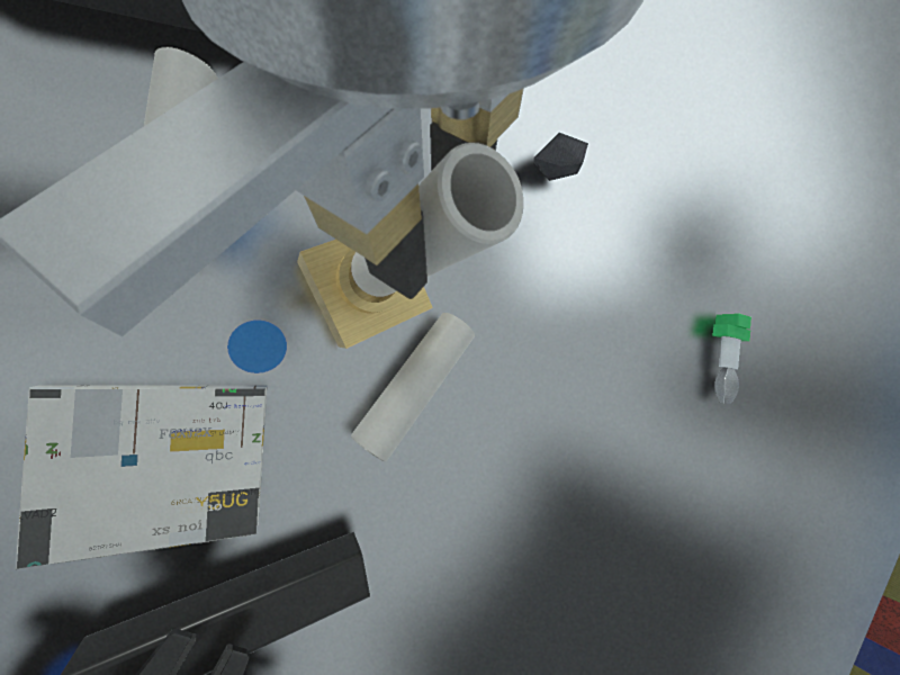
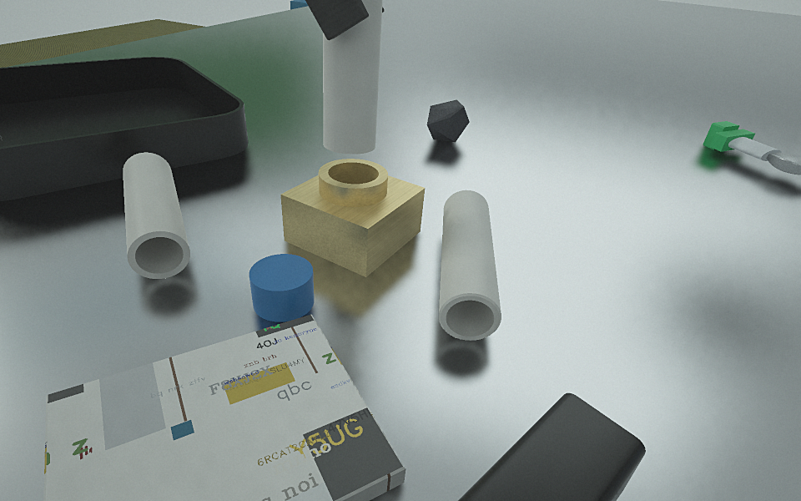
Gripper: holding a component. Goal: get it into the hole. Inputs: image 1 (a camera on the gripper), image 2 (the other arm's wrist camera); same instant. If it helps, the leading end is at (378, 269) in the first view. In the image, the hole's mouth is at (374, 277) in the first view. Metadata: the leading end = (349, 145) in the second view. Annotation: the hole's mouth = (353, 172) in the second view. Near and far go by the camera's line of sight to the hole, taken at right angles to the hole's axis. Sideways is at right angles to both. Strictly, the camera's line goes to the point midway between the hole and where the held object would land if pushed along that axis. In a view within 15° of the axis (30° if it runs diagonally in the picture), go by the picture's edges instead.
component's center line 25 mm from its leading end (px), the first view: (398, 255)
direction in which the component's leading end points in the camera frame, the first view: [-0.44, 0.05, 0.89]
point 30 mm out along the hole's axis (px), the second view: (354, 106)
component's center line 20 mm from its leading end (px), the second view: (350, 98)
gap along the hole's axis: 12.6 mm
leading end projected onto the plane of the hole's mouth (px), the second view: (349, 172)
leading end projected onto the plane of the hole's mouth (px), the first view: (371, 274)

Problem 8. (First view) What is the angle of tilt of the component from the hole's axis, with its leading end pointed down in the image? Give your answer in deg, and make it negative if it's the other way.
1

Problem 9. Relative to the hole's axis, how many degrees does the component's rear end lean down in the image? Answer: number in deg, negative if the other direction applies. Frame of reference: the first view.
-1

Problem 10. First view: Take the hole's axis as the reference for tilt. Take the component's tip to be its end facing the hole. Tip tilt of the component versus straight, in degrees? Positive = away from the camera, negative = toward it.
-4°

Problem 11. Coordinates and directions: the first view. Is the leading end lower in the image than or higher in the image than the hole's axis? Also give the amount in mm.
1.9 mm higher
